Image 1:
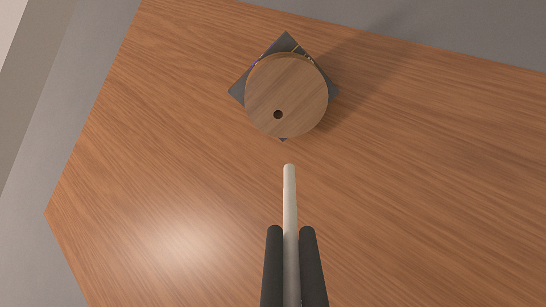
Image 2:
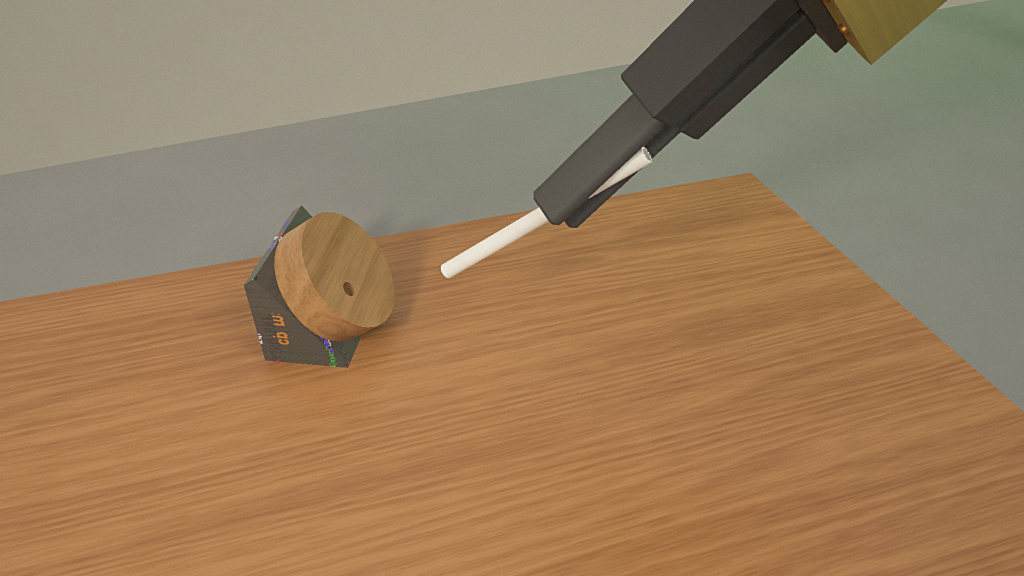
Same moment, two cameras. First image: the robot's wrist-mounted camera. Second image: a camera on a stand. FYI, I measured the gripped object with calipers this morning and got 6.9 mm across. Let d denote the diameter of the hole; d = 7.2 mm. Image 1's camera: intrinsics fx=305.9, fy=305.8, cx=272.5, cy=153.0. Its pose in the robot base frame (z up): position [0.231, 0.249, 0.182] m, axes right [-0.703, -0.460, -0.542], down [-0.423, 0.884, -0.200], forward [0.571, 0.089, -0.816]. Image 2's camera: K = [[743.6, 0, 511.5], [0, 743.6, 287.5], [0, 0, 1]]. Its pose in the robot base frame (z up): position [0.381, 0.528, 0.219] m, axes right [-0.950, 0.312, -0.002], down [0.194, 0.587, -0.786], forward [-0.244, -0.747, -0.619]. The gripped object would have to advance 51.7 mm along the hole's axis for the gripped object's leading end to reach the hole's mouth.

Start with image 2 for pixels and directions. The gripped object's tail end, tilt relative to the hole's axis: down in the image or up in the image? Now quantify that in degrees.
Up, 2°
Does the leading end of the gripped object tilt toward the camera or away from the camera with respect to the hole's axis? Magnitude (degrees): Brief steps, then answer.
Leading end at (446, 271)
50 mm back along its center line: (534, 219)
If it were straight, that would be at (539, 221)
The difference has a component of 3.2 px toward the camera
At about 0.92 px/mm, that's 3.2 / 0.92 = 3.5 mm
Its tail end leans asin(3.5 / 50) = 4° that way, so its leading end points away from the camera
So: Away, 4°
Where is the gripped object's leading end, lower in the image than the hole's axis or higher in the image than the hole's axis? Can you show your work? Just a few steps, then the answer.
Leading end at (446, 271), hole at (348, 288)
Gap along the axis ≈ 51.7 mm
Pushed straight in, it lands at (362, 315)
Its miss has a component of 30.0 px down in the image
Scale that way ≈ 2.13 px/mm
Offset = 30.0 / 2.13 = 14.1 mm
So: Lower
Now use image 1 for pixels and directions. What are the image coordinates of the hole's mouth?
(278, 114)
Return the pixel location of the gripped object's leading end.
(289, 168)
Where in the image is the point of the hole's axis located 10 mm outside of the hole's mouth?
(278, 120)
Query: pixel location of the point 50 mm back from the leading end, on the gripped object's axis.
(290, 224)
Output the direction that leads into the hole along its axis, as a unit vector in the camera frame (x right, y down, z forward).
[-0.04, -0.50, 0.86]
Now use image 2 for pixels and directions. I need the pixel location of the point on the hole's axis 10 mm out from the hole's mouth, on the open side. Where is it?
(364, 280)
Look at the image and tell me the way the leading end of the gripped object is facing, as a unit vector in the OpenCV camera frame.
[-0.76, 0.41, 0.50]
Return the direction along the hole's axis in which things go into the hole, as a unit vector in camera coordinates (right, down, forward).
[-0.81, 0.40, 0.44]
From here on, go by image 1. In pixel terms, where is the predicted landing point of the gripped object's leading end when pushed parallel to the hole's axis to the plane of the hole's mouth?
(283, 131)
